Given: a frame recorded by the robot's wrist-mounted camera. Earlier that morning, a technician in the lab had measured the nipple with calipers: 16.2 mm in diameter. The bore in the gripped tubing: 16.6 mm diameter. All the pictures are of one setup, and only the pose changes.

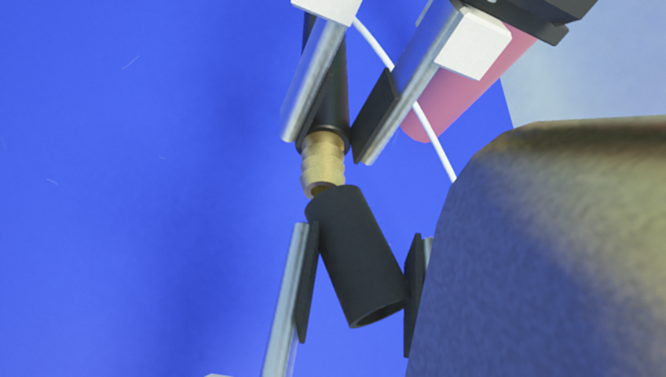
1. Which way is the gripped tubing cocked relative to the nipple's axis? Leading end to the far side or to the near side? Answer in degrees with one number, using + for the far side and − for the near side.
-5
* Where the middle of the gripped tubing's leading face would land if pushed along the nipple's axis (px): (332, 192)

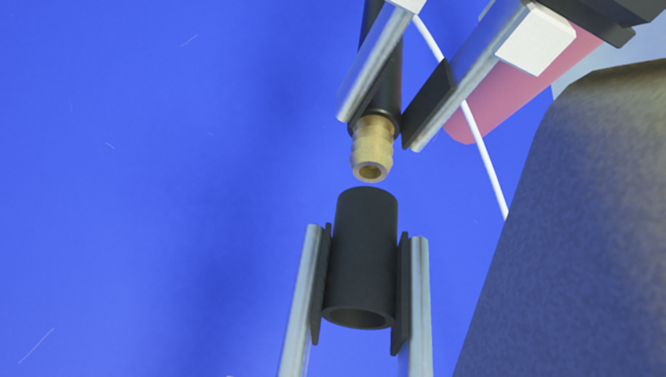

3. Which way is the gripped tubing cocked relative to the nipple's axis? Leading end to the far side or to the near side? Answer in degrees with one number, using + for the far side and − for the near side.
0
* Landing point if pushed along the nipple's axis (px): (370, 172)

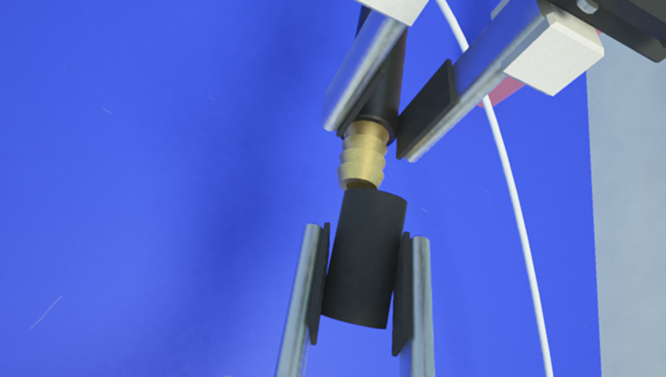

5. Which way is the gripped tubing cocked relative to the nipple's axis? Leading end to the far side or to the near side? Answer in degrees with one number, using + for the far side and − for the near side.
-13
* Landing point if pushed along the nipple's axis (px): (376, 190)

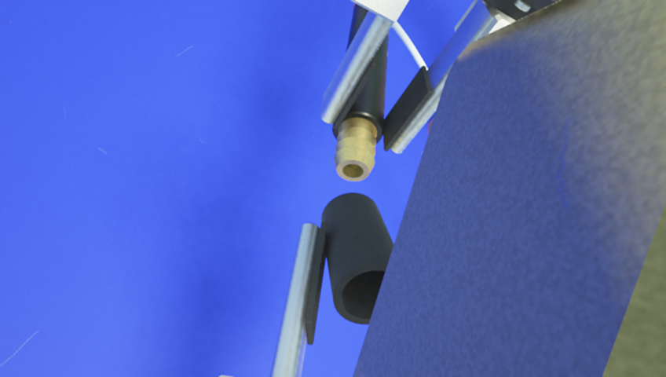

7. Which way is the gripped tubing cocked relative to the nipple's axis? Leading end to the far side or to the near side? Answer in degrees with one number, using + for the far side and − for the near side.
26
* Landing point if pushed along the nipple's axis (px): (355, 175)

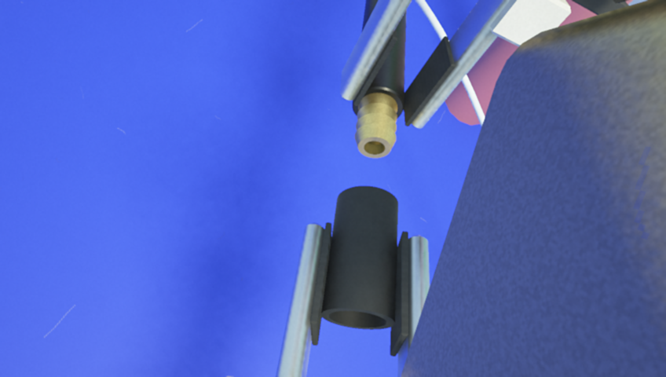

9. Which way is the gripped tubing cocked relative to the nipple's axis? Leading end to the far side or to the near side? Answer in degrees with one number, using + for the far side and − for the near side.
0
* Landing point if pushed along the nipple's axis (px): (372, 144)

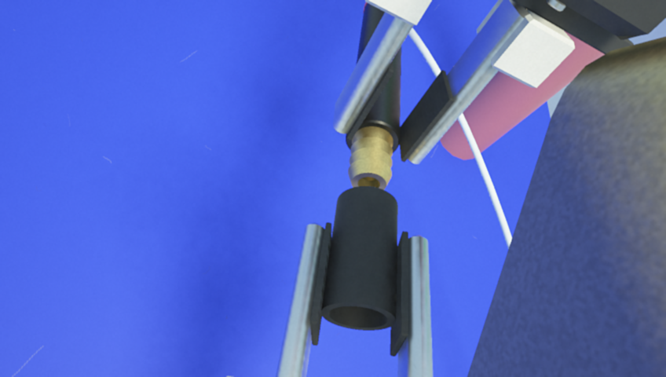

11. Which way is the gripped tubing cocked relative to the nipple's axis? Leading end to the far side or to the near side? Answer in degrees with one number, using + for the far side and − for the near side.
0
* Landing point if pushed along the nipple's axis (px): (368, 184)

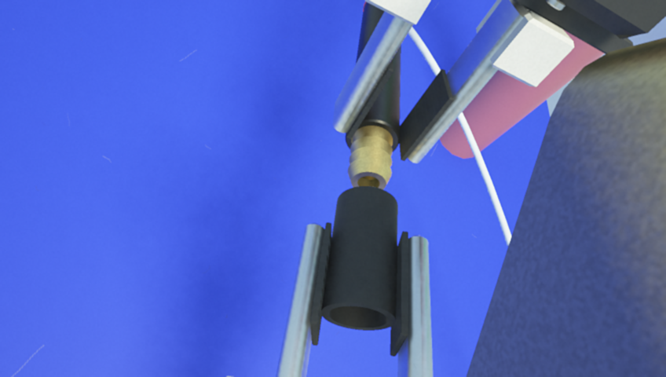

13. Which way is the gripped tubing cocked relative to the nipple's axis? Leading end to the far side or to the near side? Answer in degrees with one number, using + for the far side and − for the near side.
0
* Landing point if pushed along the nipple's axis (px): (368, 183)

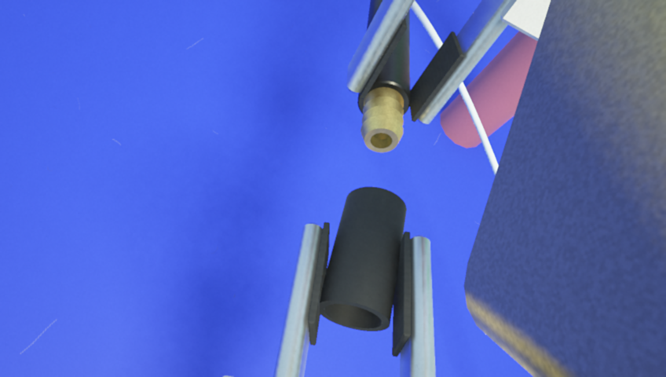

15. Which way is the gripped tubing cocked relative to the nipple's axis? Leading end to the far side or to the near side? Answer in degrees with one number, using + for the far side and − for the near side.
0
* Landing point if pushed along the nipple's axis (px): (379, 151)
